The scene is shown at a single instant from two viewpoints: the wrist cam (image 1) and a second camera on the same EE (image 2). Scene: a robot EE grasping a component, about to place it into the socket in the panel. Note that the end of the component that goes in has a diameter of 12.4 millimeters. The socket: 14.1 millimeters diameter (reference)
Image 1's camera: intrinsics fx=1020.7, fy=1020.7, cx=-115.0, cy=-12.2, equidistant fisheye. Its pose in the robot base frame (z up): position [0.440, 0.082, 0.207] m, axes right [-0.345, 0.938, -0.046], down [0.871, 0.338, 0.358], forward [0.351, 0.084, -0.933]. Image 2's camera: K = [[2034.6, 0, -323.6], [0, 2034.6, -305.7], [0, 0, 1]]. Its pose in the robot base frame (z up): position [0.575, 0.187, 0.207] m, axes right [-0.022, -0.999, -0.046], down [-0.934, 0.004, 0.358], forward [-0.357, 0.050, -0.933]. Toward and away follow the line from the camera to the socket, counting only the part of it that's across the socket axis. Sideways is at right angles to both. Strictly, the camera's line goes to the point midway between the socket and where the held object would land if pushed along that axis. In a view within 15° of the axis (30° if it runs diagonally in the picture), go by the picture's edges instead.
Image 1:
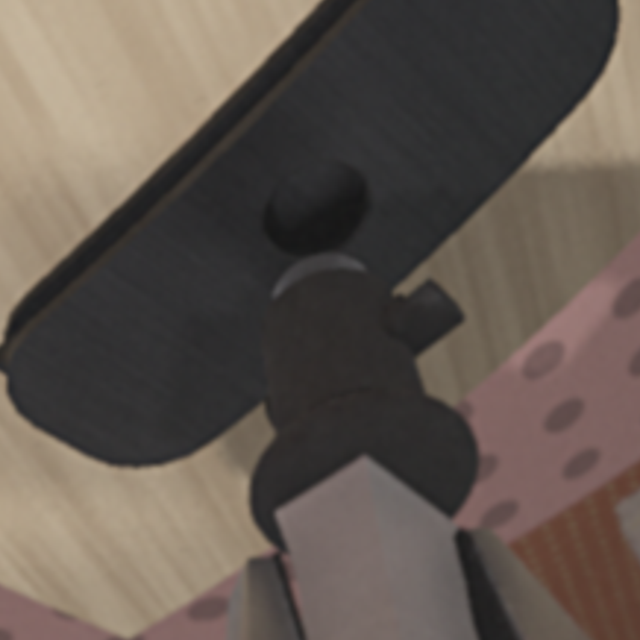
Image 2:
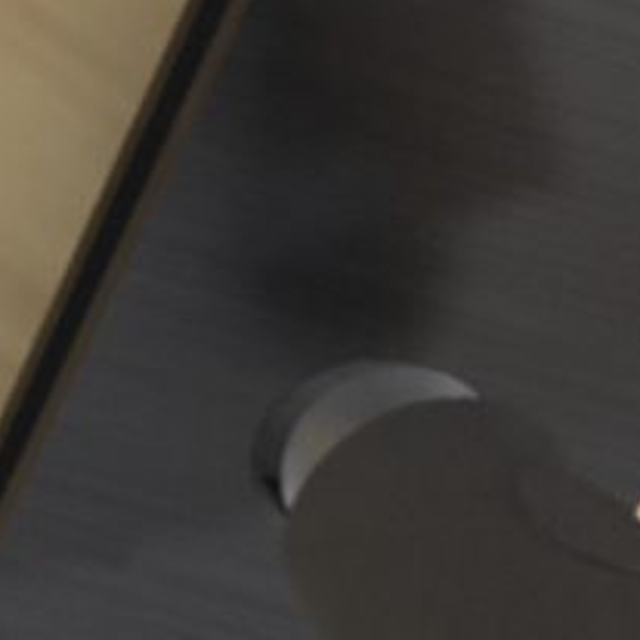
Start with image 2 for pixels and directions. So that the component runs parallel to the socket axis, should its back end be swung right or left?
left
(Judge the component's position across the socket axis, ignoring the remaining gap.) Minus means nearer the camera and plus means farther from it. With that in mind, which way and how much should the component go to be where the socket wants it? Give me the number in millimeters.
+7 mm
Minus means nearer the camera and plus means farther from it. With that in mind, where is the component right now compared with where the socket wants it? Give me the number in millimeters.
-7 mm
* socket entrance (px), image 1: (318, 212)
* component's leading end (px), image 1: (321, 292)
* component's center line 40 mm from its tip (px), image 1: (378, 552)
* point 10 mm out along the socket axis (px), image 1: (344, 259)
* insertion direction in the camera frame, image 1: [0.05, -0.36, 0.93]
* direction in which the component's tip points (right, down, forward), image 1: [0.20, -0.36, 0.91]
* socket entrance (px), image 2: (375, 459)
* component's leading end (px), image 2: (384, 455)
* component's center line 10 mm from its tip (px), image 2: (466, 580)
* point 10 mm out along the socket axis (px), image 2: (424, 585)
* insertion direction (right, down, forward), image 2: [0.05, -0.36, 0.93]
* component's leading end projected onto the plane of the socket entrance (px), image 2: (351, 370)
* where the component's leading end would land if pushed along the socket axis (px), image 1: (305, 258)
